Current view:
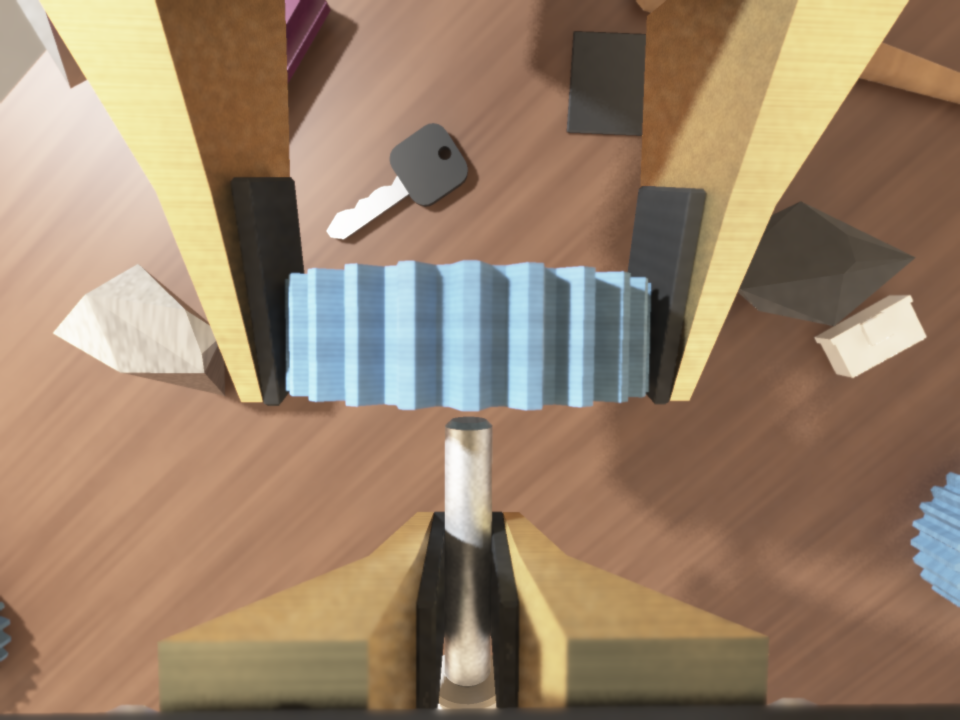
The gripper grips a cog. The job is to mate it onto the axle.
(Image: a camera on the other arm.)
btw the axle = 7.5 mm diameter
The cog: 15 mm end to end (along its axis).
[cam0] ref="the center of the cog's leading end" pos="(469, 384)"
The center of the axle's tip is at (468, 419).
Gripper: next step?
It's lined up and straight, so guide it straight on.
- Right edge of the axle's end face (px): (486, 419)
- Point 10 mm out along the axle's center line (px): (469, 356)
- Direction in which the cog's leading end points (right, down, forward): [-0.01, 1.00, 0.05]
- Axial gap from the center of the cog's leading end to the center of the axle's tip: 5.5 mm
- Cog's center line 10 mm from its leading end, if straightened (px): (469, 320)
